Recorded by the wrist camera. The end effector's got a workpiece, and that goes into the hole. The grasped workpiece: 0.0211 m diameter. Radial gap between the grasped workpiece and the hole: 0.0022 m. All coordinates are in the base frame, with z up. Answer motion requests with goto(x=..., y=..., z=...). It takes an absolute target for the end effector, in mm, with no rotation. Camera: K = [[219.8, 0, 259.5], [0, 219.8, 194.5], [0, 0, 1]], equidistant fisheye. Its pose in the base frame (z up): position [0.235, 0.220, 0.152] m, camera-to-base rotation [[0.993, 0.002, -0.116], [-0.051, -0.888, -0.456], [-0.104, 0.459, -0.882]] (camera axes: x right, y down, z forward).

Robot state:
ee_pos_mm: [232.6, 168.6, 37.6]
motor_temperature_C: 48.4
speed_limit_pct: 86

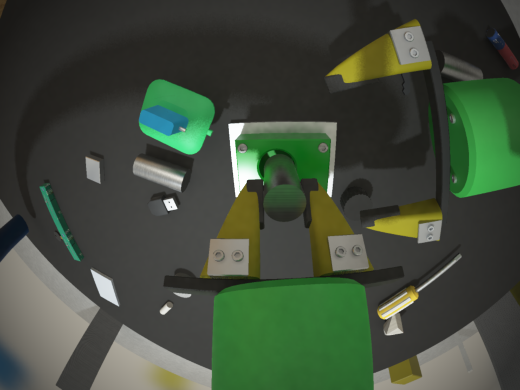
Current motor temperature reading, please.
48.4 C
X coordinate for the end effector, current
232.6
